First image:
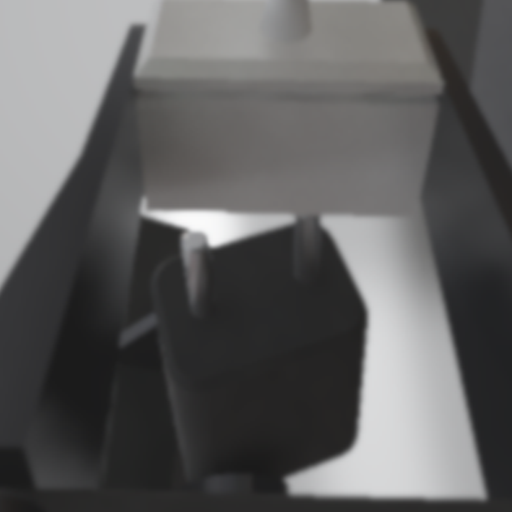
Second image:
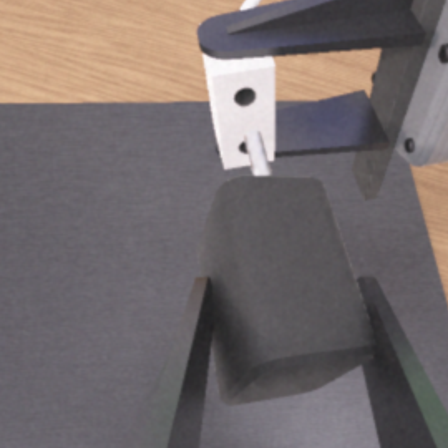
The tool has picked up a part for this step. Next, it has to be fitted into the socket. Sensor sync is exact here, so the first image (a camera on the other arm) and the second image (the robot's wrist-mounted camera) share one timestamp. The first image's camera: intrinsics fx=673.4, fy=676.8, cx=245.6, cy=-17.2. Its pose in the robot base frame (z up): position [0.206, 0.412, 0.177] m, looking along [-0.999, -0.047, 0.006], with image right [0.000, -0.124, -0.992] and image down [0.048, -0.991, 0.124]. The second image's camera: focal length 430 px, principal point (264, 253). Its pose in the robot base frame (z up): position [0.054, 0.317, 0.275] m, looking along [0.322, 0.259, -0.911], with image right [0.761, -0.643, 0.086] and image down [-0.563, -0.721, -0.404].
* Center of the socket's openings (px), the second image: (246, 123)
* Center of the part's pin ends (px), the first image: (252, 222)
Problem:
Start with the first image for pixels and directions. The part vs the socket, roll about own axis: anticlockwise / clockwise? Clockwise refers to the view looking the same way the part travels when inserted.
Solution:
Clockwise
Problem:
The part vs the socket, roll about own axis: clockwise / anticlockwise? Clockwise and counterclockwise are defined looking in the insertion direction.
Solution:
Clockwise
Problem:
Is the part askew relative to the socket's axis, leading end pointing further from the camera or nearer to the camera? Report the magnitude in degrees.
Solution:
Nearer, 1°
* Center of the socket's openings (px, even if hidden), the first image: (279, 167)
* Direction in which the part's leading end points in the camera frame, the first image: [-0.04, -0.85, -0.52]
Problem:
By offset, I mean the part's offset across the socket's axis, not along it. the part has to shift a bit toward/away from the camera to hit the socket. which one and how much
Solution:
toward, 4.3 mm
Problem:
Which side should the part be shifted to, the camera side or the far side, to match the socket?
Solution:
The camera side, 4.3 mm.
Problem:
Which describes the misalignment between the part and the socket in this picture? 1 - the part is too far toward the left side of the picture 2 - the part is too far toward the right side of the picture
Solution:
1
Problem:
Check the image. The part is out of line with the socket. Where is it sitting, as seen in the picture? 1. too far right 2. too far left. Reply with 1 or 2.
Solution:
2
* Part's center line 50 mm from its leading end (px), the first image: (262, 391)
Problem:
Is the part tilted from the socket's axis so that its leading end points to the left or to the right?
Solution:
Left
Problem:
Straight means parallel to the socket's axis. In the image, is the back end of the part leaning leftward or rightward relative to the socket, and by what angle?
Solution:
Rightward, 3°
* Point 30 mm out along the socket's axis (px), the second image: (269, 204)
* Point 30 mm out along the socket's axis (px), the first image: (272, 299)
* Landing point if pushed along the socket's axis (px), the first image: (254, 145)
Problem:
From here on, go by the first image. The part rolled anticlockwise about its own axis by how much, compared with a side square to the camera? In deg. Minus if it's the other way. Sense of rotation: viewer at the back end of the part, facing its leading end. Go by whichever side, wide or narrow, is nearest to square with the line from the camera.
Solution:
-15
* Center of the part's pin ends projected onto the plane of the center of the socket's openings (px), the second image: (231, 116)
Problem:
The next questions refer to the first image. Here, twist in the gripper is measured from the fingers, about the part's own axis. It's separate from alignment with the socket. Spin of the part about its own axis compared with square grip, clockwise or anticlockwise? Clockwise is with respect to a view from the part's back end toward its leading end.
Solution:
Clockwise
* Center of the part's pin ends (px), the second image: (242, 160)
